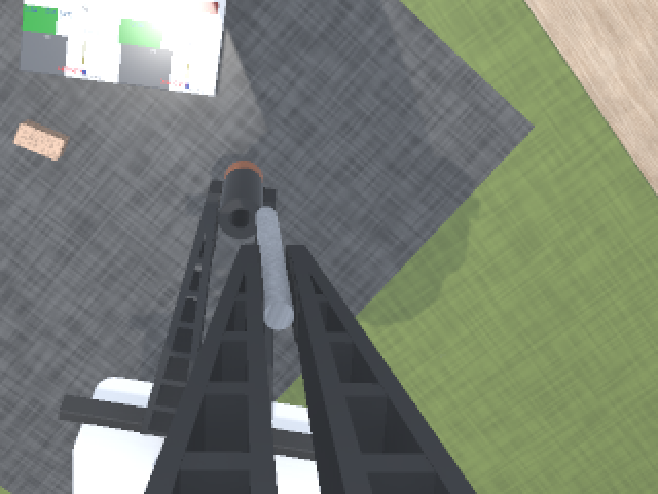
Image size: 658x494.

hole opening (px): (240, 218)
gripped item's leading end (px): (266, 216)
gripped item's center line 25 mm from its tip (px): (270, 251)
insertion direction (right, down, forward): [0.03, -0.31, 0.95]
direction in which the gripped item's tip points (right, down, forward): [0.00, -0.23, 0.97]
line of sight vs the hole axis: 24.9°
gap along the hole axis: 11.0 mm
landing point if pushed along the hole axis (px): (266, 201)

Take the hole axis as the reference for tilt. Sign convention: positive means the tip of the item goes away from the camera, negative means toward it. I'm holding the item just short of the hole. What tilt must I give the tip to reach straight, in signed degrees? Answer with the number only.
-4.9

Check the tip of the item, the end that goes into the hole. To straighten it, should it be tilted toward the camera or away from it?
Toward the camera

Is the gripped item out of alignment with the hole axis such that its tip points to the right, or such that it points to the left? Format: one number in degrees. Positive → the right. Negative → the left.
-1.9

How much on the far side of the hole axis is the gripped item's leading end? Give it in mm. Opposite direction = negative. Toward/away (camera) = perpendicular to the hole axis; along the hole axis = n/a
-6.1
